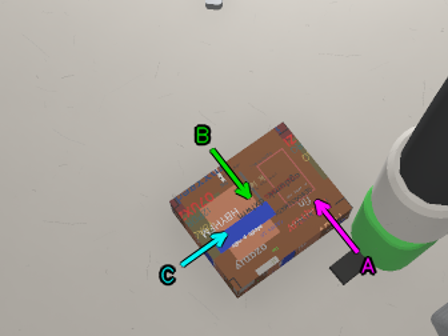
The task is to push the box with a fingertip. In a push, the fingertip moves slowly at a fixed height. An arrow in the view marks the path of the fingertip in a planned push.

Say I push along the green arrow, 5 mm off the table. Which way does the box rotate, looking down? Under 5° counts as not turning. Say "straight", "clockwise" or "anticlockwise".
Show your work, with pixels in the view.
The push goes from [212, 150] to [248, 196].
In the view, it goes mostly down.
The center of mass is at [260, 209].
The push's line passes through the center of mass.
Pushing down, through the center of mass, slides it with almost no turn.
Answer: straight
